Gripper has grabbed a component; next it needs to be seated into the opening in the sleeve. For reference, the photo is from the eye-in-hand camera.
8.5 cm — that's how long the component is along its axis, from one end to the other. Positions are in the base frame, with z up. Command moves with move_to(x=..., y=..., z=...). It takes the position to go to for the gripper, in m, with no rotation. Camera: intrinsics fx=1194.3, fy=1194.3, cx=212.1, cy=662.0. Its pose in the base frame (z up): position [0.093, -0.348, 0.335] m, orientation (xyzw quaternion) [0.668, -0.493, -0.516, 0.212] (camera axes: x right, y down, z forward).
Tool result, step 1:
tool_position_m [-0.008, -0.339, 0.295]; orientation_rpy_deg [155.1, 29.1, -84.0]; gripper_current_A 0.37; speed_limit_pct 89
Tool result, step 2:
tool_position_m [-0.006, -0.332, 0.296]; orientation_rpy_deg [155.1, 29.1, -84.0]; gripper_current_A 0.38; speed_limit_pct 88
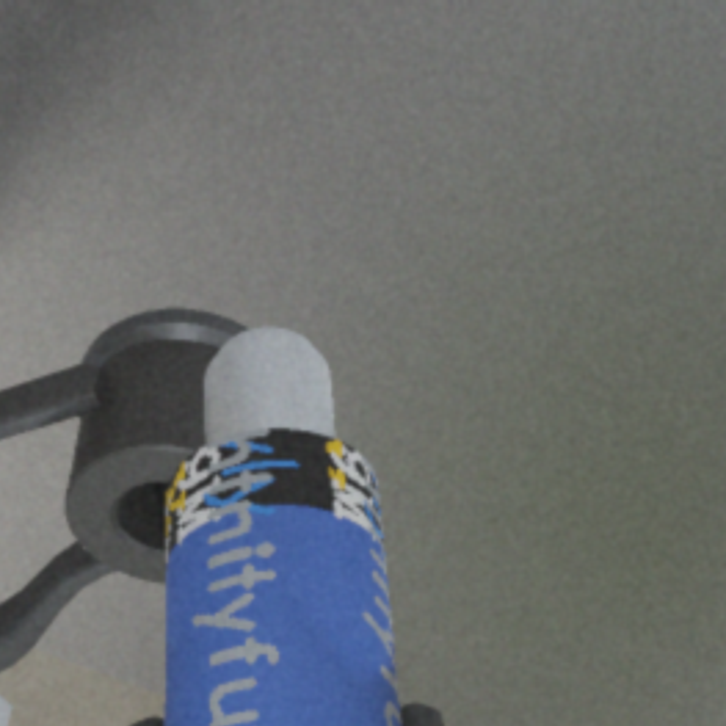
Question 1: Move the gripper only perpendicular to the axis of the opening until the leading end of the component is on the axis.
move_to(x=-0.033, y=-0.323, z=0.304)
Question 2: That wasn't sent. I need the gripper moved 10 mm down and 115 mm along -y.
move_to(x=-0.006, y=-0.447, z=0.286)
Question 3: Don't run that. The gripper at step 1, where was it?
[-0.008, -0.339, 0.295]
